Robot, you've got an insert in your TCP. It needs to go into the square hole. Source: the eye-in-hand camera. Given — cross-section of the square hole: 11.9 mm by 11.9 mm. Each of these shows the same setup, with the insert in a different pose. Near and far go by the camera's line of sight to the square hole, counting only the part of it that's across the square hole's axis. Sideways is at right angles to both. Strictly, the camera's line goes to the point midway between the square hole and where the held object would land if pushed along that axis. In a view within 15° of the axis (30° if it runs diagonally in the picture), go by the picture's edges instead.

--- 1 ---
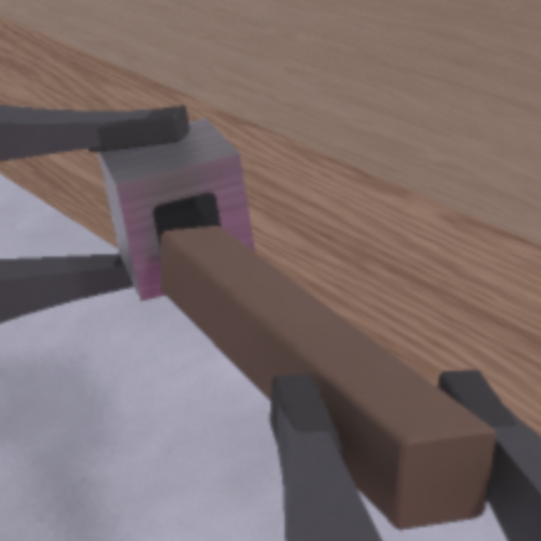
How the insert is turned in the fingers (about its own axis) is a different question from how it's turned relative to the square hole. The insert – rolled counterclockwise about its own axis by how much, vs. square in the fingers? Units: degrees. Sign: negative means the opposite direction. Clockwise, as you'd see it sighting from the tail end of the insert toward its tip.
0

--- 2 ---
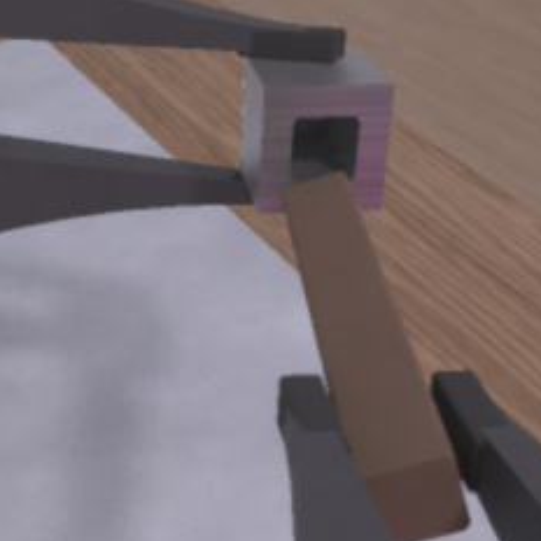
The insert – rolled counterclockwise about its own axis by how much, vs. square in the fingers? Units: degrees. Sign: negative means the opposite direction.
20
